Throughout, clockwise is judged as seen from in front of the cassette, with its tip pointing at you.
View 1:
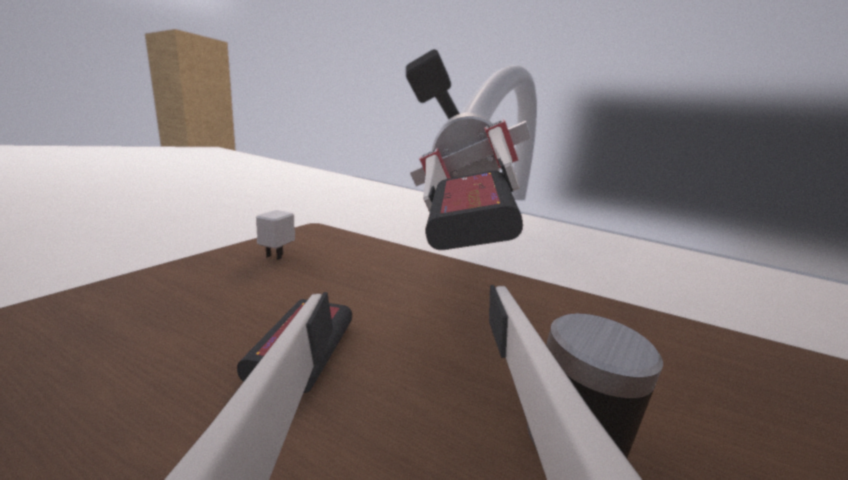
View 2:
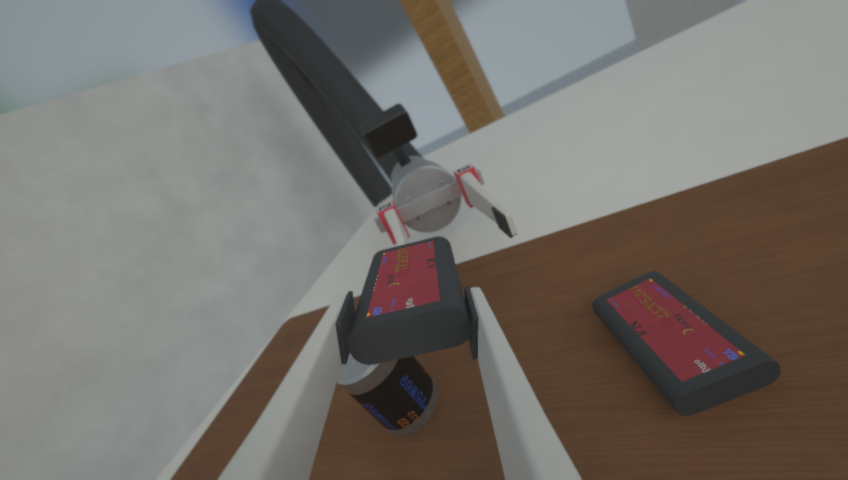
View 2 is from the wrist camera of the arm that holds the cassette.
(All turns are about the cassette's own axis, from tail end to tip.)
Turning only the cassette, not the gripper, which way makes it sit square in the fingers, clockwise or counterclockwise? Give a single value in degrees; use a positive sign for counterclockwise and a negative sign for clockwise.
12
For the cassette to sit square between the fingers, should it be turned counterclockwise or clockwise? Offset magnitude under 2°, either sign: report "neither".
Counterclockwise
